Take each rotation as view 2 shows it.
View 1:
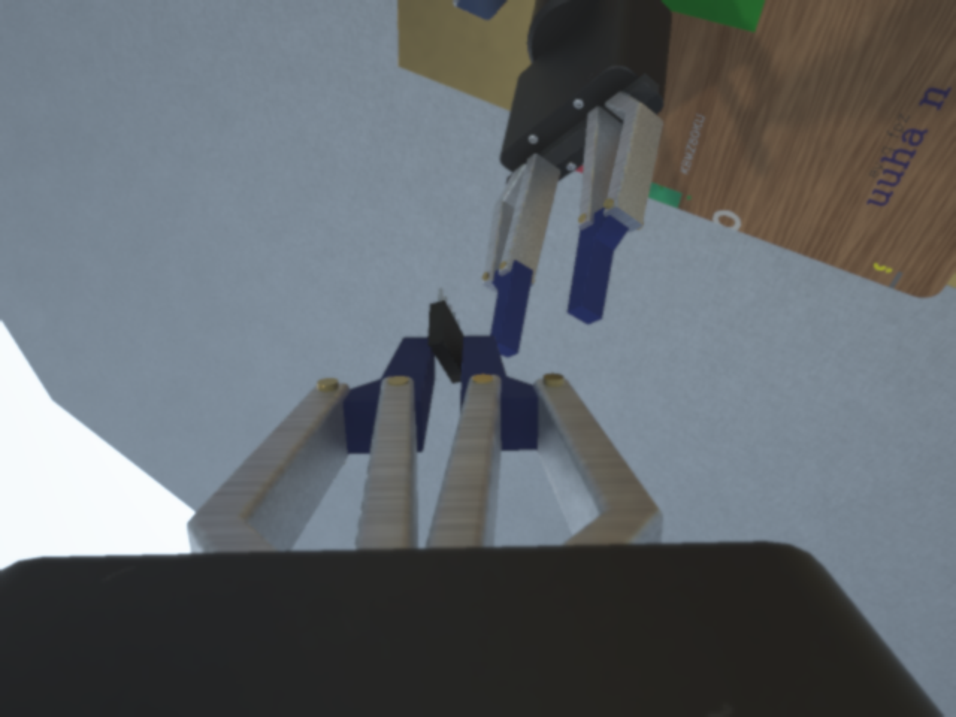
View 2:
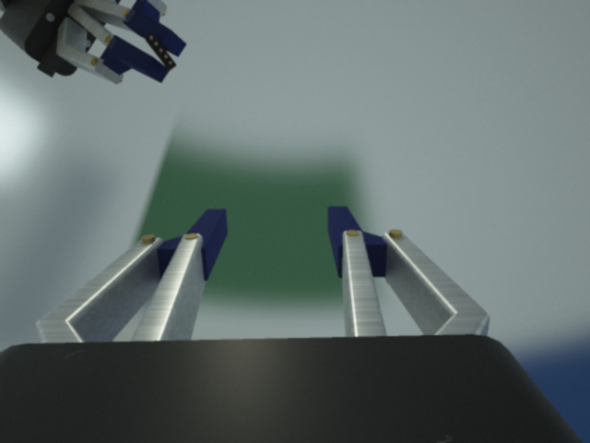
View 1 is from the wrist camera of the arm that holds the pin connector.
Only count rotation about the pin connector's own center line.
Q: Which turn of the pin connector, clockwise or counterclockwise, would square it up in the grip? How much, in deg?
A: Counterclockwise, 18°
